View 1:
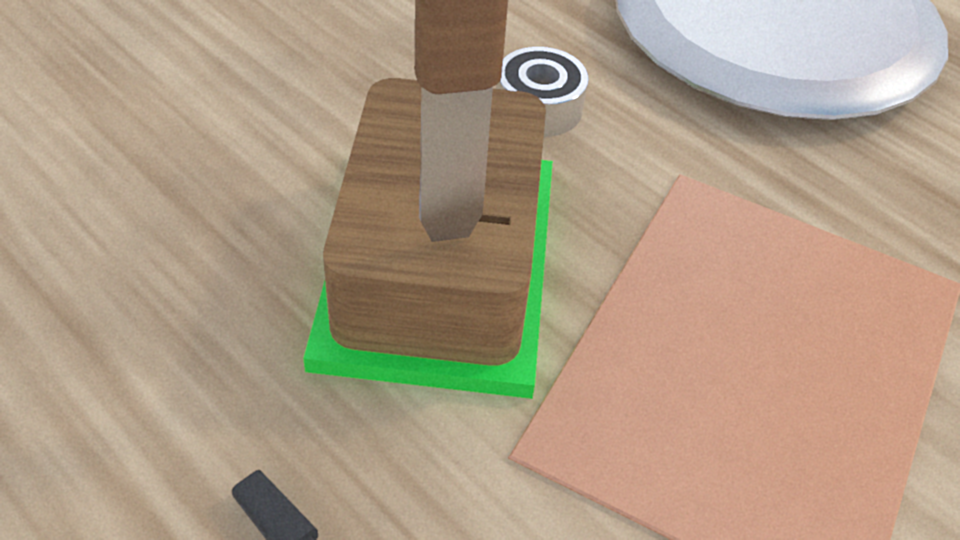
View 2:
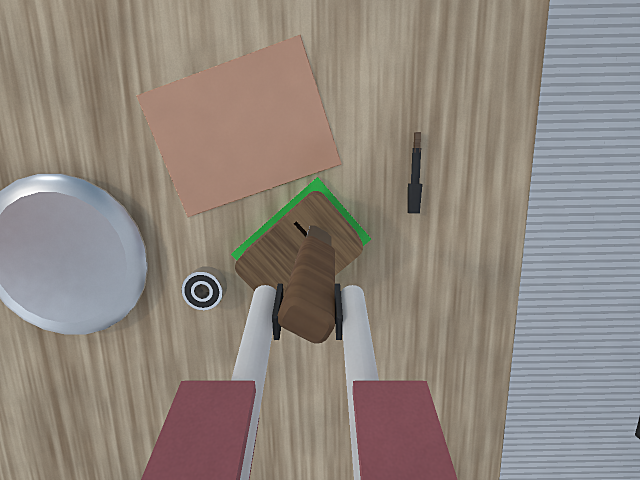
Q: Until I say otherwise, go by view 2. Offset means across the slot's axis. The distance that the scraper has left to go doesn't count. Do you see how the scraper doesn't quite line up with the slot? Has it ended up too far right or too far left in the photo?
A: It's ended up too far right.
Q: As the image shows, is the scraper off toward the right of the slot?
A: Yes
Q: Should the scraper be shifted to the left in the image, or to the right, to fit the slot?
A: It should be shifted to the left.
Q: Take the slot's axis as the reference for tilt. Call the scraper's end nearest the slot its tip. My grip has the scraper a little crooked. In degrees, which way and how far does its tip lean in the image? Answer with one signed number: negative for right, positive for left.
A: -2°
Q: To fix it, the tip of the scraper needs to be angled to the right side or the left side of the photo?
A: It needs to be angled to the left side.
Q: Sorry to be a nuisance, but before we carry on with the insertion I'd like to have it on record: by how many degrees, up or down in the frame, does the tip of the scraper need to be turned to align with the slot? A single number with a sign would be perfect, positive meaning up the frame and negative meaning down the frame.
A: -3°
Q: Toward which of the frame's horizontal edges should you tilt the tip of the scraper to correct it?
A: Toward the bottom edge
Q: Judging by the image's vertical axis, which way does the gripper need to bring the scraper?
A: Down
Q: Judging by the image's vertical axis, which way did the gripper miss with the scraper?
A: Up
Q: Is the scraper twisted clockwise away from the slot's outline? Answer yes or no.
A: No
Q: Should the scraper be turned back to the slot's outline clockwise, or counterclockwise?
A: clockwise
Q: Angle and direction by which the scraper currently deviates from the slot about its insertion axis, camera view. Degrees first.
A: 20° counterclockwise
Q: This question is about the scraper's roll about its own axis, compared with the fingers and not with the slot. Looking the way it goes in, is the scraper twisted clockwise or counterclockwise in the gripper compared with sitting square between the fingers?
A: It's twisted clockwise in the gripper.
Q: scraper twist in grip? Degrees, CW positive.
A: +29°
